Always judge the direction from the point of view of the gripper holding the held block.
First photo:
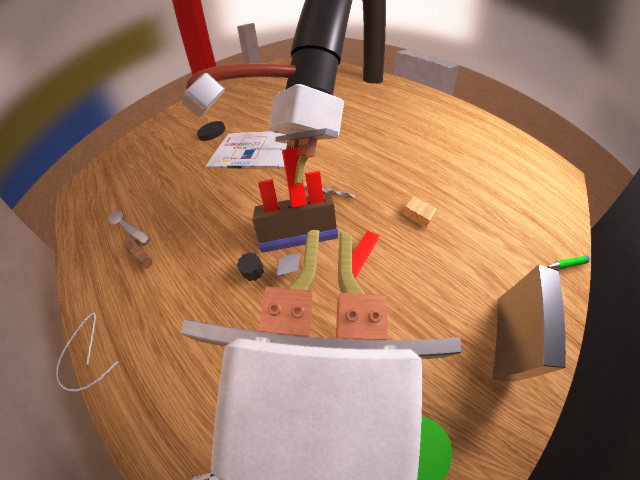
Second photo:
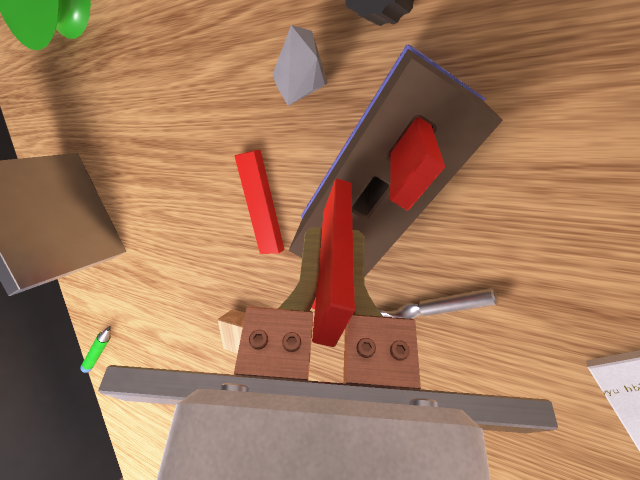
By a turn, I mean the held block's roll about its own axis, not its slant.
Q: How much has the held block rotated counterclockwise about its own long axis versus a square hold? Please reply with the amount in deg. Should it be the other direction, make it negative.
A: -13.5
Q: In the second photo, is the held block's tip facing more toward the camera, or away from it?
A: away
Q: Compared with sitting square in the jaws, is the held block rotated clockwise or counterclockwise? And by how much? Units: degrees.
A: clockwise, 13.5°
